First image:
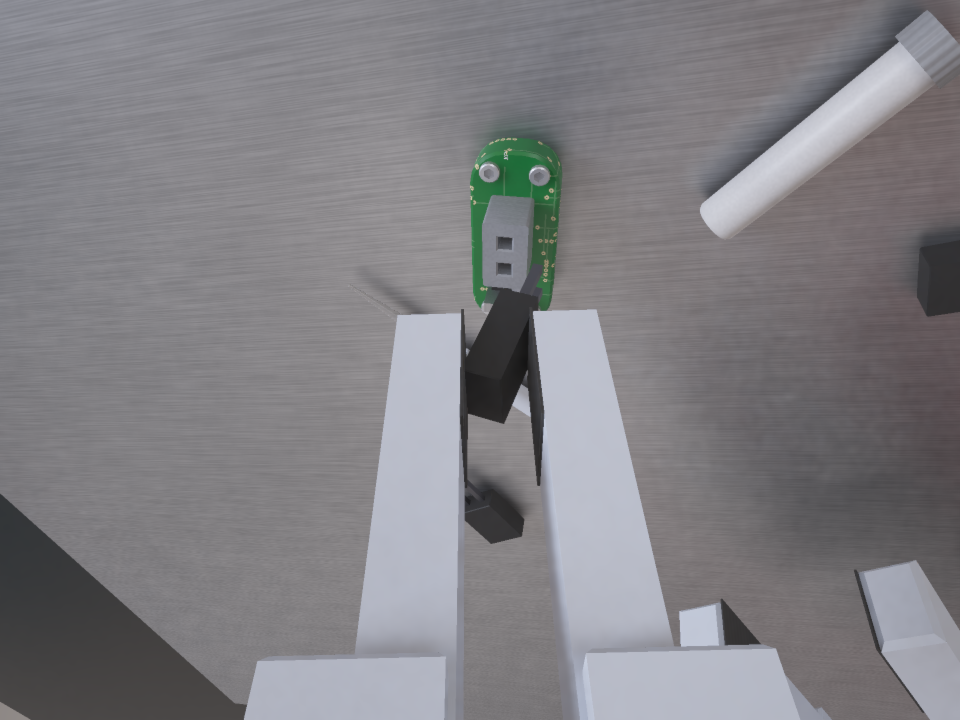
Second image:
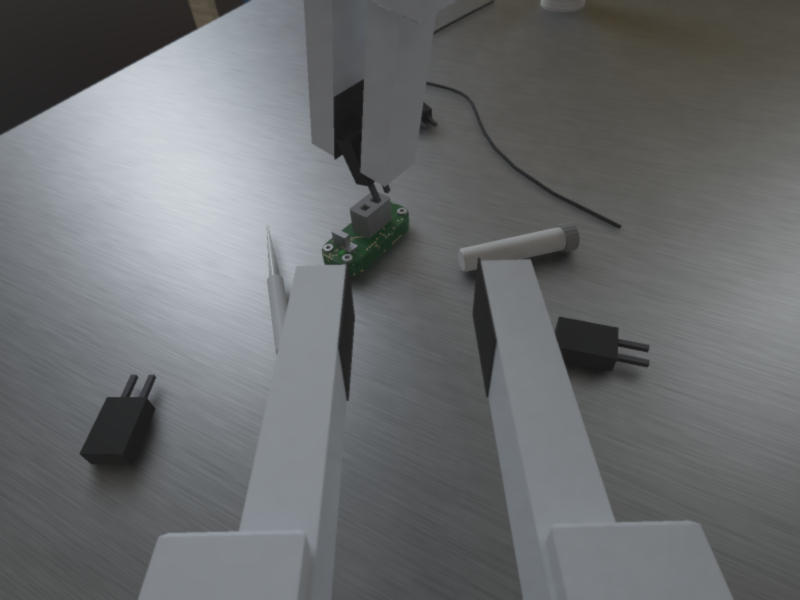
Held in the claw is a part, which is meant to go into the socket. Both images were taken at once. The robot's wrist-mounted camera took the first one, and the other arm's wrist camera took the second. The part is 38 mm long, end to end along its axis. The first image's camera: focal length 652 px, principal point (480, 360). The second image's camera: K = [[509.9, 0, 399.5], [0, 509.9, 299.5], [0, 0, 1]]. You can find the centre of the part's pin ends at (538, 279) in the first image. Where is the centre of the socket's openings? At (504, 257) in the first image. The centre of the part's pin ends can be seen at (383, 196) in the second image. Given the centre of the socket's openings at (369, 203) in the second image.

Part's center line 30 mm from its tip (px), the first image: (496, 369)
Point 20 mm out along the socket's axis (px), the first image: (493, 304)
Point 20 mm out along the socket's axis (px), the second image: (365, 170)
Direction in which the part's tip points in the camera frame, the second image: [0.31, 0.64, 0.70]
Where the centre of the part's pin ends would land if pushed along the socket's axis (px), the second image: (384, 209)
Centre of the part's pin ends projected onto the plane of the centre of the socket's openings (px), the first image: (541, 260)
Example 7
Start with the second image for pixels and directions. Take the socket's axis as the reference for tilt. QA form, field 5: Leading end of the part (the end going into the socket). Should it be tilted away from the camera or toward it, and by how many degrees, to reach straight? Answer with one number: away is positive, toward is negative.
2°
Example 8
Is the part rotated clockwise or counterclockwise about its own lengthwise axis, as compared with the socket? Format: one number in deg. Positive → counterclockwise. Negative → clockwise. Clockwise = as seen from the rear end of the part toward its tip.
+1
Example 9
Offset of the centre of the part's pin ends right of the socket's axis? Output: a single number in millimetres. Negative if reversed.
+7
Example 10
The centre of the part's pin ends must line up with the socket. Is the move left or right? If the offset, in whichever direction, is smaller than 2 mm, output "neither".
Left
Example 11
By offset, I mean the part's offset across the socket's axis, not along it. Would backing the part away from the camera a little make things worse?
No
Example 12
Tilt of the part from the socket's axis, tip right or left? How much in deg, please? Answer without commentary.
Right, 15°
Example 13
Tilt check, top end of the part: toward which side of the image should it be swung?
Right
